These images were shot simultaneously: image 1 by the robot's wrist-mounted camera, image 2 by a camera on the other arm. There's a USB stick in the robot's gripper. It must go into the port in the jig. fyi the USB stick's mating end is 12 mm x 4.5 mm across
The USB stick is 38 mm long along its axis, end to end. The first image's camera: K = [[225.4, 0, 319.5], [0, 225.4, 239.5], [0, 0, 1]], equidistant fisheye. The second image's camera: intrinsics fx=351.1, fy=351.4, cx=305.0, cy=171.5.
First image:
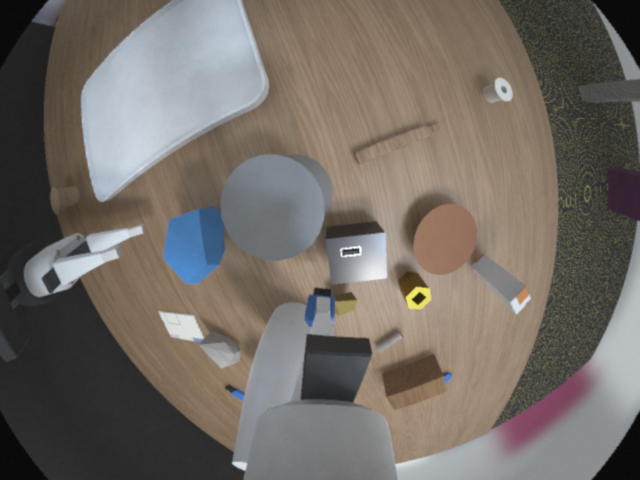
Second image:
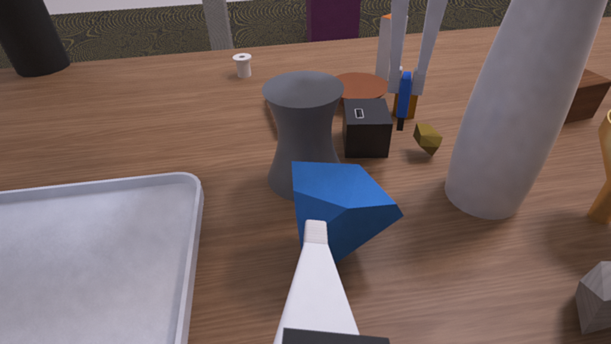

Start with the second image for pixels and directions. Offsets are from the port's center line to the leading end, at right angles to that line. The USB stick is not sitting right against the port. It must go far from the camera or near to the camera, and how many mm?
Far from the camera, by 16.8 mm.

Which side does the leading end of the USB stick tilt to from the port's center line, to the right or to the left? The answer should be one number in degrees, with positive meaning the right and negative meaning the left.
1

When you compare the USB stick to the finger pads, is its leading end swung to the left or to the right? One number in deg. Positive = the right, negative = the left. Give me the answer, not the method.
1

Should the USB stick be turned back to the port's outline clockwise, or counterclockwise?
counterclockwise

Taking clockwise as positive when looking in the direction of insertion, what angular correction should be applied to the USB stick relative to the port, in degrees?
-14°

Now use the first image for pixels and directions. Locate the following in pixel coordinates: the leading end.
(322, 290)

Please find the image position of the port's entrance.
(350, 251)

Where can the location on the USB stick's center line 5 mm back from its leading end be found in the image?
(322, 294)

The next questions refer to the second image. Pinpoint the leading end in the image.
(400, 126)

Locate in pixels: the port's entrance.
(359, 113)

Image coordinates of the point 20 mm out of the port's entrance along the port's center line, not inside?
(361, 89)

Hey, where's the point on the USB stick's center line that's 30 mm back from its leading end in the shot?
(405, 87)

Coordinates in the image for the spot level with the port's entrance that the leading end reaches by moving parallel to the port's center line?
(399, 128)

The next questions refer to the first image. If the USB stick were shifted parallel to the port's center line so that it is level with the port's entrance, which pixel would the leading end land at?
(322, 289)
